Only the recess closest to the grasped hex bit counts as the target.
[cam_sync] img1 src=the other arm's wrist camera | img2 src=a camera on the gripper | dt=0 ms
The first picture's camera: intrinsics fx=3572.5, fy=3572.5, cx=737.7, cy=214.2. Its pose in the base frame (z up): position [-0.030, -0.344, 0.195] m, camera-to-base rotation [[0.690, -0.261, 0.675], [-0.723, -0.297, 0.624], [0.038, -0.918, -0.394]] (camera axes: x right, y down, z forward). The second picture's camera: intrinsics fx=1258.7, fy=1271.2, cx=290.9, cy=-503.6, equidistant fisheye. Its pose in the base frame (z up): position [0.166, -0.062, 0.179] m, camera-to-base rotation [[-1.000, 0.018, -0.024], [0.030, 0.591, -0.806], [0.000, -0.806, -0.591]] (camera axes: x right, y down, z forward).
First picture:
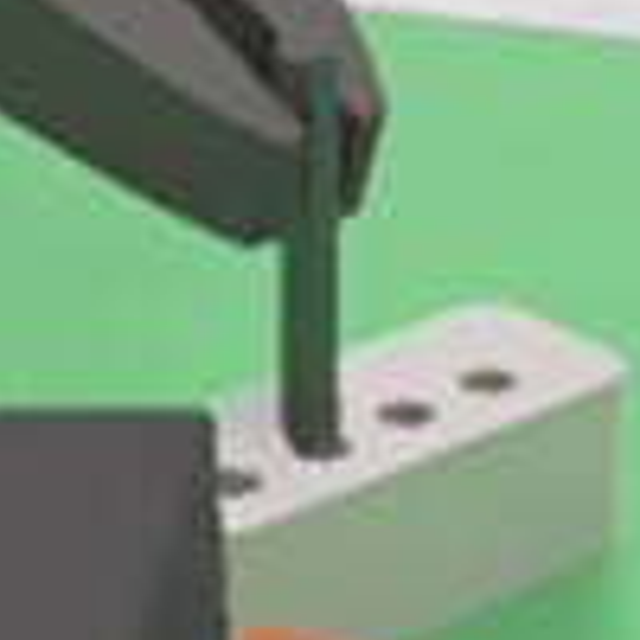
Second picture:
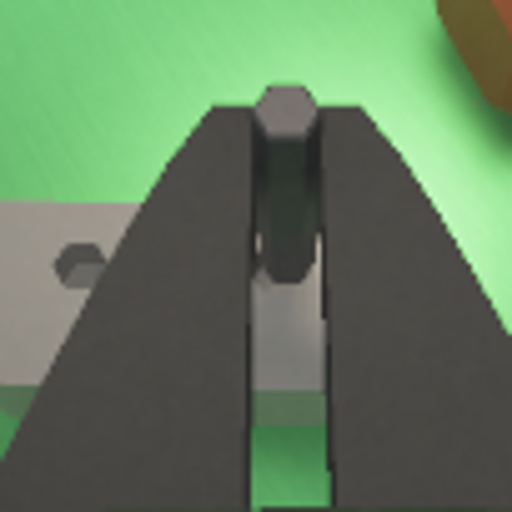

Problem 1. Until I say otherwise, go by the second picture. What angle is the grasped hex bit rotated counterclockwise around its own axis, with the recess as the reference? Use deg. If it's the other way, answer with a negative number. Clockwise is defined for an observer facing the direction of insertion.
-1
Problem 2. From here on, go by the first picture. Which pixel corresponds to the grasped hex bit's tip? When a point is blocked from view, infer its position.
(310, 435)
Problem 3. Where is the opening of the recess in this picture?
(320, 448)
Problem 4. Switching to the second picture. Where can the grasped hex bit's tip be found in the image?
(287, 262)
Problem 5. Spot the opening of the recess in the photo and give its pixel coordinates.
(276, 267)
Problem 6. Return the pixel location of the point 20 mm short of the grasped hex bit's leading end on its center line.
(287, 196)
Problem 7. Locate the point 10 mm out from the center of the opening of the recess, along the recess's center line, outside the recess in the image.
(275, 237)
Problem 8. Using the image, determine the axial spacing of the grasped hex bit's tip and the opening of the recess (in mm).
1.8
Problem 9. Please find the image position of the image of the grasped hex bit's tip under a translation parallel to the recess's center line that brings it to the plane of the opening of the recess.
(287, 267)
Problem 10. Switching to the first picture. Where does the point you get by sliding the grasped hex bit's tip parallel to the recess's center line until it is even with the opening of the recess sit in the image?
(310, 451)
